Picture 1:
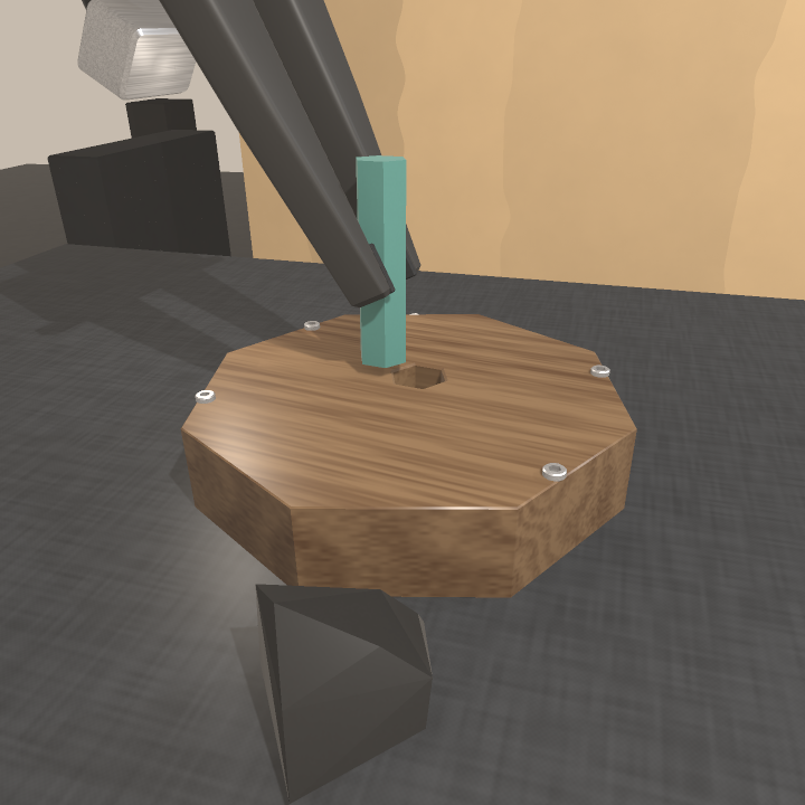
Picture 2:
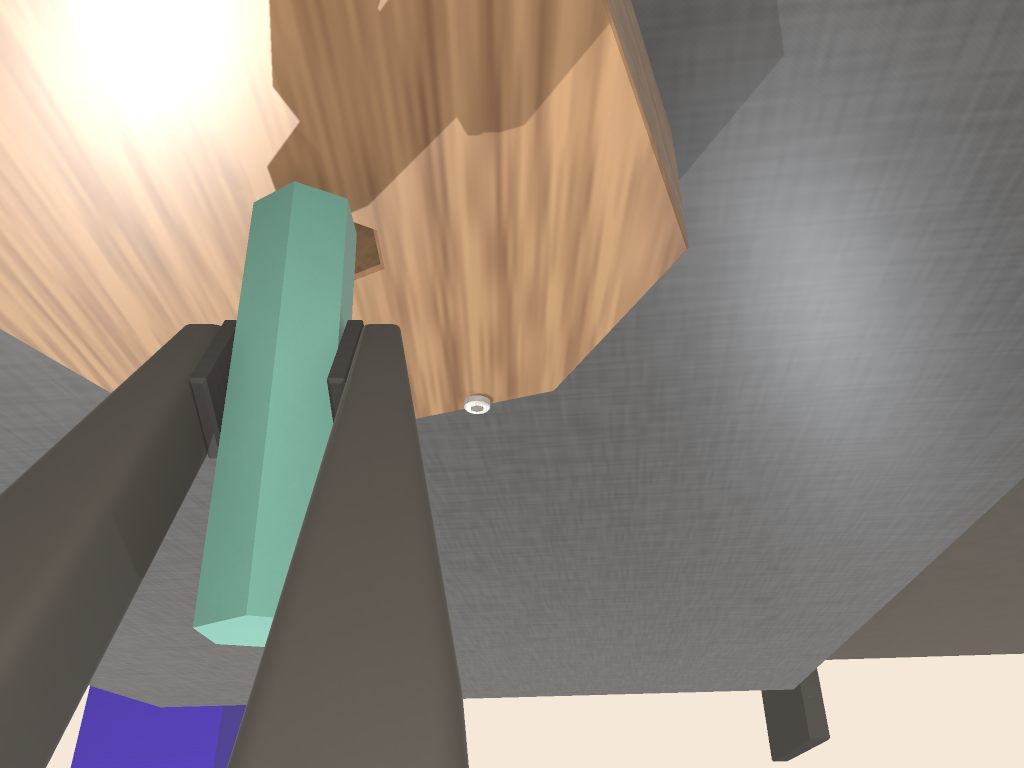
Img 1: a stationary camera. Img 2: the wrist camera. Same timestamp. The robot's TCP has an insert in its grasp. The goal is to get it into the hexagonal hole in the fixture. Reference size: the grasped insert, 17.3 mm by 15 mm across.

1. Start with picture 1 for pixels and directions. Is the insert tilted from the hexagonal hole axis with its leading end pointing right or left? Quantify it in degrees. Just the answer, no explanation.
left, 1°
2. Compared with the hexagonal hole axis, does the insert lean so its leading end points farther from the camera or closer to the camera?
closer
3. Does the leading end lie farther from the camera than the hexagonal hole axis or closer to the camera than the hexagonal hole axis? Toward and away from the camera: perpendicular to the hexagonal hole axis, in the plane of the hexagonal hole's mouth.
farther
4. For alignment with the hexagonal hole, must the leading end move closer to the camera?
yes
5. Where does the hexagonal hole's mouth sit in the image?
x=418, y=375
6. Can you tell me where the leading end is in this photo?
x=383, y=358
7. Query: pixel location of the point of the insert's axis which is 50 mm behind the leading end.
x=381, y=213
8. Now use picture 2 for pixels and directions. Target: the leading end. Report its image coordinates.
x=306, y=218
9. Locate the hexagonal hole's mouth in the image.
x=328, y=250
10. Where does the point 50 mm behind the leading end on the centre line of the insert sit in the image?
x=278, y=504
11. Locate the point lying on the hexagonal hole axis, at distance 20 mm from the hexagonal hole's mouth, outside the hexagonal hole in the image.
x=316, y=342
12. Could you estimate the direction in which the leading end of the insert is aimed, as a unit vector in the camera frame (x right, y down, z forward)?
[-0.05, -0.86, 0.50]
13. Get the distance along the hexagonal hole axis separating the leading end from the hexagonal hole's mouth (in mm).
4.4 mm
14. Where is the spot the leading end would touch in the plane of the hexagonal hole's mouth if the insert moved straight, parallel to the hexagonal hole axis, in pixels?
x=309, y=198
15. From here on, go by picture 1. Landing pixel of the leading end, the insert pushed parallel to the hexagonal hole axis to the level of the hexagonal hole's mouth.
x=383, y=370
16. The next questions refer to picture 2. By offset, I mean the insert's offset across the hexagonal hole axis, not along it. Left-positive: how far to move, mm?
-4.4 mm
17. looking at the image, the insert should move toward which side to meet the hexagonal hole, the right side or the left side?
the right side
